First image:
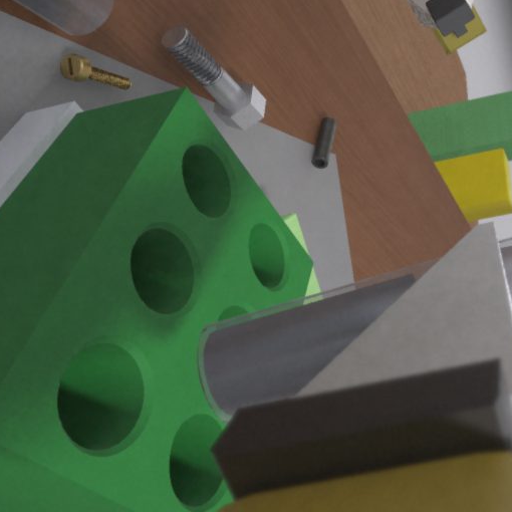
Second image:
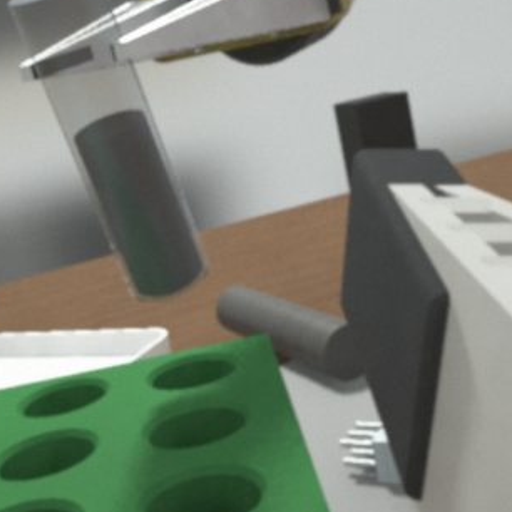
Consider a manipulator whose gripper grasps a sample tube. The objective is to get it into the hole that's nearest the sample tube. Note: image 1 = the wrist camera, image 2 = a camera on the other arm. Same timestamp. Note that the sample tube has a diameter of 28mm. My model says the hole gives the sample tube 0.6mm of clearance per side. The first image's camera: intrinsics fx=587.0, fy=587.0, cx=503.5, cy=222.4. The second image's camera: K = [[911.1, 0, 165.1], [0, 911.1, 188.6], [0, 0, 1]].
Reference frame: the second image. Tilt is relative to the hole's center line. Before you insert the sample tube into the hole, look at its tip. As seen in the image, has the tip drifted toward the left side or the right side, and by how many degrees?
The right side, 8 degrees
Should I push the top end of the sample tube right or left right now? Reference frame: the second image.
Right
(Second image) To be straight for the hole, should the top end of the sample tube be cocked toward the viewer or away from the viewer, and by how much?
Away from the viewer, 15°
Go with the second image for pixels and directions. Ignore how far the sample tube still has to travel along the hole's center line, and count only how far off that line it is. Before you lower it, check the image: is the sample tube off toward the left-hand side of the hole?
Yes
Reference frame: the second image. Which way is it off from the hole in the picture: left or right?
Left
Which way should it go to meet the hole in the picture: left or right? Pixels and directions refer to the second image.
Right
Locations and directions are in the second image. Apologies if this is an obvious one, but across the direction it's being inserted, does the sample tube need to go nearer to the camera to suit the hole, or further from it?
further
